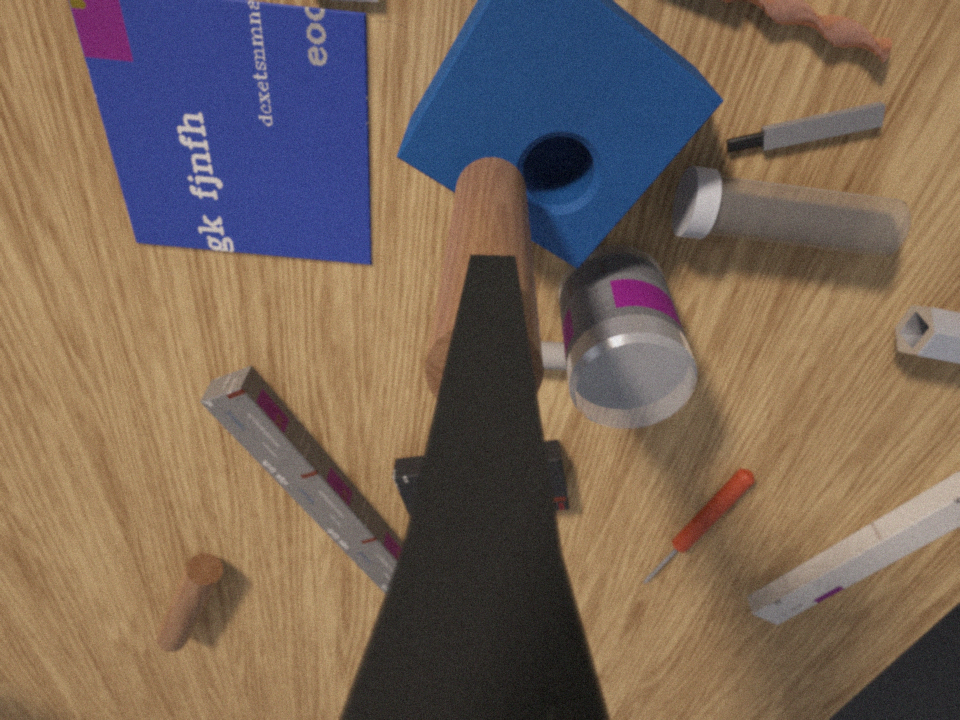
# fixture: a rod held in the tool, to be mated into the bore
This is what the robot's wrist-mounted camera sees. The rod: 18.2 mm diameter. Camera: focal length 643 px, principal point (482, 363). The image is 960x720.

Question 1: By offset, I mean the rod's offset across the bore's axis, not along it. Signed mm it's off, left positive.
18.0 mm

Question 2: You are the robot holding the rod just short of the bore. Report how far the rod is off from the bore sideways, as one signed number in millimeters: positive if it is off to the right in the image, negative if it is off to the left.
-18.0 mm

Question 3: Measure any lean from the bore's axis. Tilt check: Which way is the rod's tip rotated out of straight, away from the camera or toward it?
The tip is rotated 5° away from the camera.

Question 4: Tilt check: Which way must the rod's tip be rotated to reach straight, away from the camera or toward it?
The tip must be rotated 5° toward the camera.

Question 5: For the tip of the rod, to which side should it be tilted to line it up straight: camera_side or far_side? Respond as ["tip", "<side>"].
["tip", "camera_side"]
